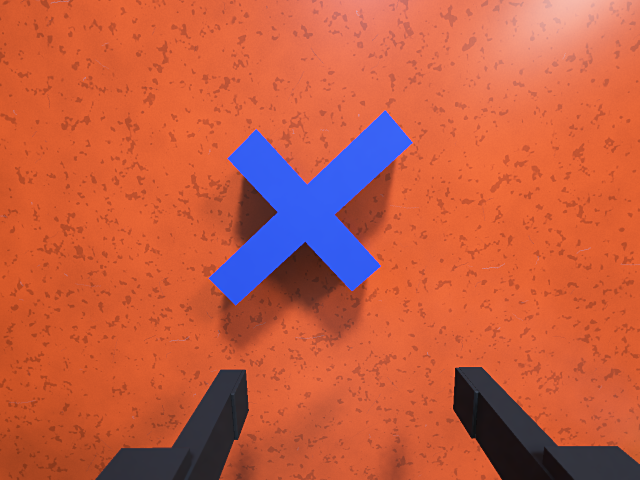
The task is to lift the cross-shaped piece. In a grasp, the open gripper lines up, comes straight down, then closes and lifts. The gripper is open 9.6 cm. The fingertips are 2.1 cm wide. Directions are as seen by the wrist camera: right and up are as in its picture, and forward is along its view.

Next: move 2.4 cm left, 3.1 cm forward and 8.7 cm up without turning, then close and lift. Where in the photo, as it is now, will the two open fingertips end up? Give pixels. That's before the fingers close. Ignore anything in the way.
(222, 213) and (385, 209)

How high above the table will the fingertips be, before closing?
1.4 cm

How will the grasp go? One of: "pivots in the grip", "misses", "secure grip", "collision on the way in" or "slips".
secure grip

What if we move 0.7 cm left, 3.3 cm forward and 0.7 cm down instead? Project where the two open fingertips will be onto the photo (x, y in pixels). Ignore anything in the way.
(251, 369) and (412, 367)

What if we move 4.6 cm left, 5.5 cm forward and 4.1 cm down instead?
(203, 402) and (343, 401)

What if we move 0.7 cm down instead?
(247, 405) and (453, 404)

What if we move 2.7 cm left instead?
(189, 390) and (394, 388)

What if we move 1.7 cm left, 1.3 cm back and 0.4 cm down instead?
(196, 419) and (428, 418)

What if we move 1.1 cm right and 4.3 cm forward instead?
(284, 350) and (435, 348)

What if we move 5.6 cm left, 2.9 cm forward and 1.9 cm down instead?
(166, 393) and (330, 392)
